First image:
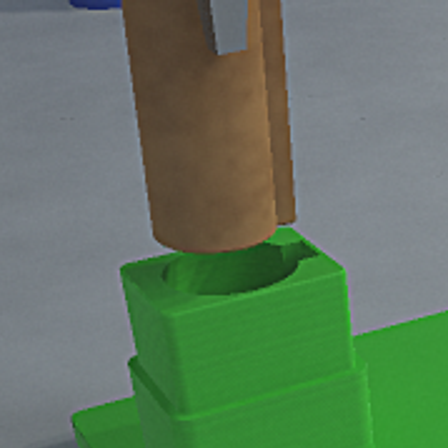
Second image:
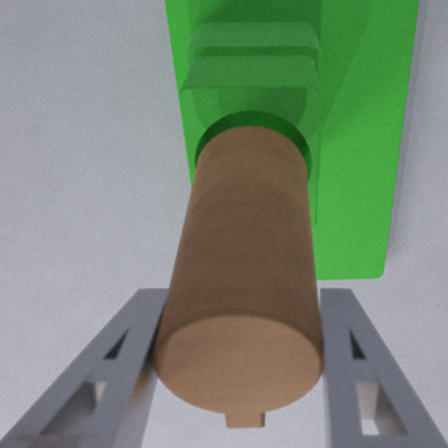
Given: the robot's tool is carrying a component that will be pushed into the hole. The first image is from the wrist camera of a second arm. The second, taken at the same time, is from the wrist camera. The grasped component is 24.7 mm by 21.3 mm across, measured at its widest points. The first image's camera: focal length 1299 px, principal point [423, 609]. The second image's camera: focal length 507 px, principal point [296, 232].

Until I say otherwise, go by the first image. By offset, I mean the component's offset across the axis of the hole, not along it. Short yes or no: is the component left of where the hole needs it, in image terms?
Yes
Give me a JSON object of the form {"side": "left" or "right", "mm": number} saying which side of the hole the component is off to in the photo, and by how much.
{"side": "left", "mm": 1.7}
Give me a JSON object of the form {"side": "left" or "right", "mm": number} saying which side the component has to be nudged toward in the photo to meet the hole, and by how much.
{"side": "right", "mm": 1.7}
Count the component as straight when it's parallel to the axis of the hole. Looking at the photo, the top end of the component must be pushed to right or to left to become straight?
left
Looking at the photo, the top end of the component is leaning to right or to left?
right
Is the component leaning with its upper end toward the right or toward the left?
Its upper end is leaning toward the right.
